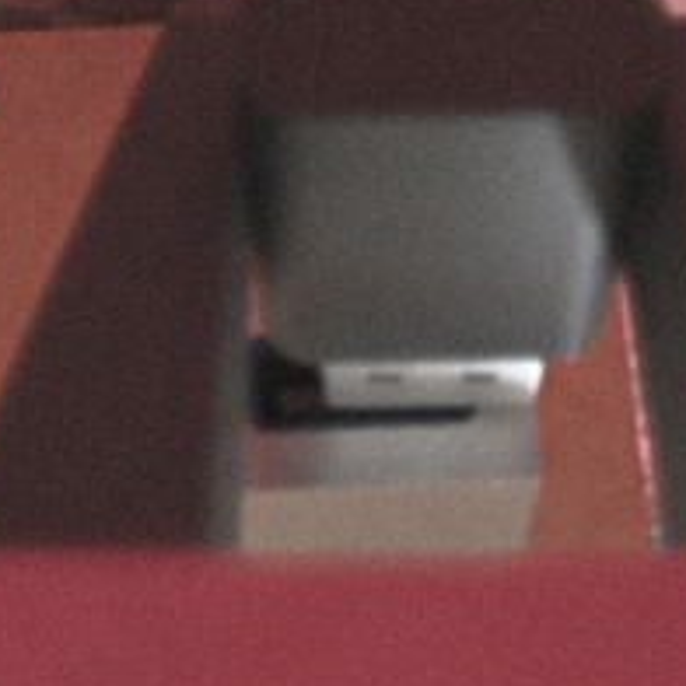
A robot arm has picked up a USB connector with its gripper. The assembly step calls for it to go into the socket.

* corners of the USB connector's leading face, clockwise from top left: [325, 331], [530, 330], [533, 405], [326, 407]
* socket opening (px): [360, 378]
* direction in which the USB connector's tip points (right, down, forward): [0.03, 0.49, 0.87]
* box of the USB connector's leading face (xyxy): [325, 330, 533, 407]
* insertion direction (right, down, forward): [0.02, 0.49, 0.87]
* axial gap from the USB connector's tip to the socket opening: 1.8 mm
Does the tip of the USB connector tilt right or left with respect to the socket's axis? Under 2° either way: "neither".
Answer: neither
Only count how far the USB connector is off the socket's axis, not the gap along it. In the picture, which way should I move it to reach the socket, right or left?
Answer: left
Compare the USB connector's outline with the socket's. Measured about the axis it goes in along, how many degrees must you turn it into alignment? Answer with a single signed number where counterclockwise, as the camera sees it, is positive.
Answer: +3 degrees
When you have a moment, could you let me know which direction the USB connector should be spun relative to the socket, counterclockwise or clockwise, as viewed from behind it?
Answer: Counterclockwise
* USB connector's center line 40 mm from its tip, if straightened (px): [454, 89]
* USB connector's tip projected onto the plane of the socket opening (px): [428, 377]
